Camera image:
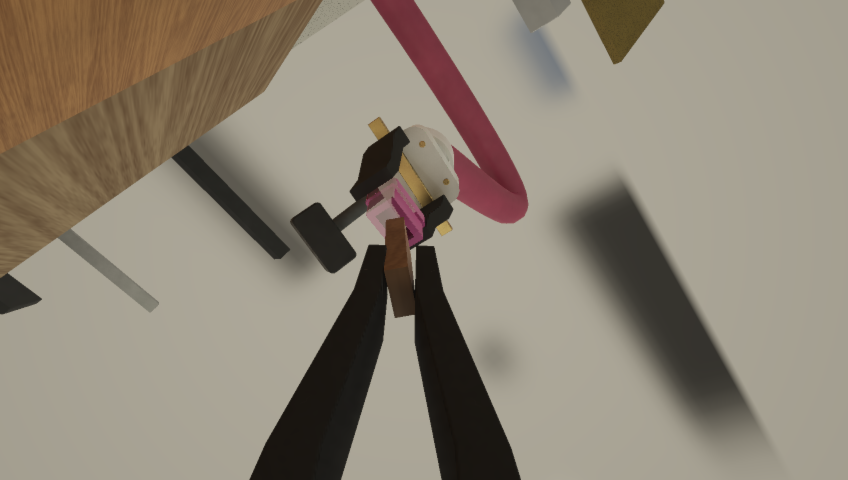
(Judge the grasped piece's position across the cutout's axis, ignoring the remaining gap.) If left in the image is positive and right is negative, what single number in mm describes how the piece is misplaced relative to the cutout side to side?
-1.8 mm

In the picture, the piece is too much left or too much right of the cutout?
Too much right

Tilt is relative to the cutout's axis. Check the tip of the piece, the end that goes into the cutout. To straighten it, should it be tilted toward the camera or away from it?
Toward the camera

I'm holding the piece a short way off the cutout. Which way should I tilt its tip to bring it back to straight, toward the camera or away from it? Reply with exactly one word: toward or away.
toward

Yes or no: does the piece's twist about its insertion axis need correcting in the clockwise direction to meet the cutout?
No

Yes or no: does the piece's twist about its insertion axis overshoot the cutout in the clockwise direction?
Yes

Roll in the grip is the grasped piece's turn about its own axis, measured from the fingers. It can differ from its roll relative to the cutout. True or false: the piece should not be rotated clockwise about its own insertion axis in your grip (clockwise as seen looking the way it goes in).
False

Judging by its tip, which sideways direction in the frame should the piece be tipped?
Right

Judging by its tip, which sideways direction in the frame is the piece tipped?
Left

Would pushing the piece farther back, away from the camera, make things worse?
No

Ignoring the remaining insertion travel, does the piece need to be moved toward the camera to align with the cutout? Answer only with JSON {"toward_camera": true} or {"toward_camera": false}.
{"toward_camera": false}
